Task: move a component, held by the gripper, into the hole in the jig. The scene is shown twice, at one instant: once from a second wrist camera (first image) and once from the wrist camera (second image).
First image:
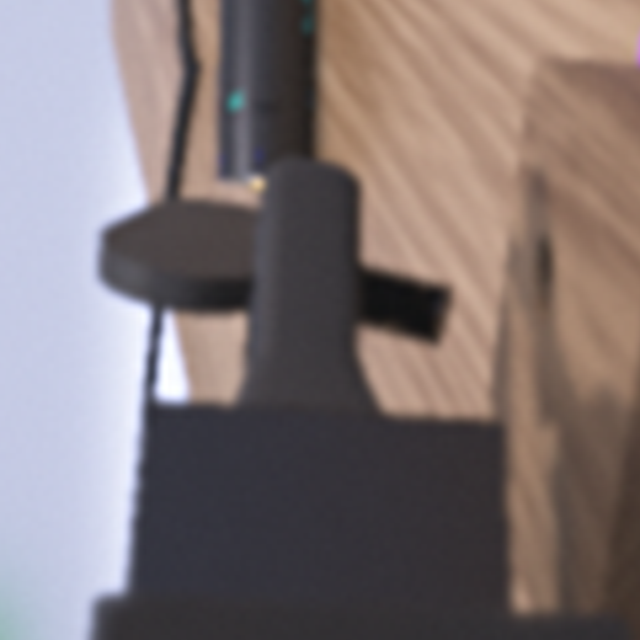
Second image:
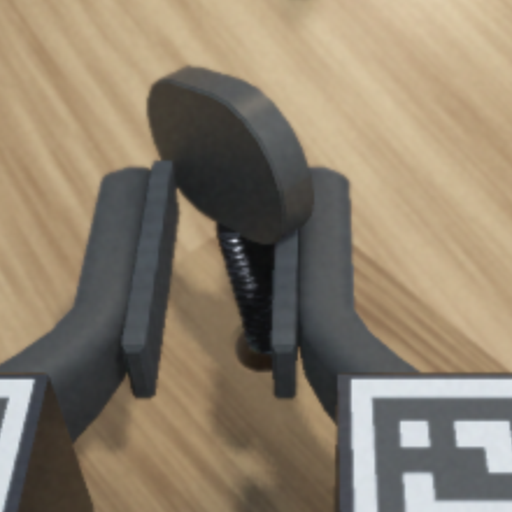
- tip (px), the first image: [445, 316]
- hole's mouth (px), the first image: [543, 276]
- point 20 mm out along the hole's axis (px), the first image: [323, 260]
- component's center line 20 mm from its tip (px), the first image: [232, 260]
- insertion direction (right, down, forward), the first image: [0.99, 0.08, 0.08]
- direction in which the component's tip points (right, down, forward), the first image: [0.95, 0.22, -0.24]
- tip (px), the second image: [274, 338]
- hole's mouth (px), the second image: [264, 343]
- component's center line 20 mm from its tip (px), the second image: [230, 177]
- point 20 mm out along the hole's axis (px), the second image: [252, 233]
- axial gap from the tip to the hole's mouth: 9.4 mm
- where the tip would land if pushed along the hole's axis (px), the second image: [278, 386]
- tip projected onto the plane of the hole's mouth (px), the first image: [551, 324]
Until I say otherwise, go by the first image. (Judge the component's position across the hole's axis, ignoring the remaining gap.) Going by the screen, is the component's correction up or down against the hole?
The correction is up on the screen.
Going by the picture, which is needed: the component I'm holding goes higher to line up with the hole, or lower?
higher
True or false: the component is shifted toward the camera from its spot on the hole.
True
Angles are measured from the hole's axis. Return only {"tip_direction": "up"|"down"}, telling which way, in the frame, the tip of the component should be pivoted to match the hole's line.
{"tip_direction": "up"}
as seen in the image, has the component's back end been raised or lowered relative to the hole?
it's been raised.
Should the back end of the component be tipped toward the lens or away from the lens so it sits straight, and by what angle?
Toward the lens, 17.6°
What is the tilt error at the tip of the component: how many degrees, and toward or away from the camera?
17.6° toward the camera
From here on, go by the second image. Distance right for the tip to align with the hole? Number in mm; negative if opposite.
-1.2
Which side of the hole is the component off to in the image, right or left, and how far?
Right, 1.2 mm
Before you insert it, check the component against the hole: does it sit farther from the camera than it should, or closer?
Closer
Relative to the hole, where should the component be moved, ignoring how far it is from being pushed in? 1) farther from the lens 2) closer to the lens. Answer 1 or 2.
1
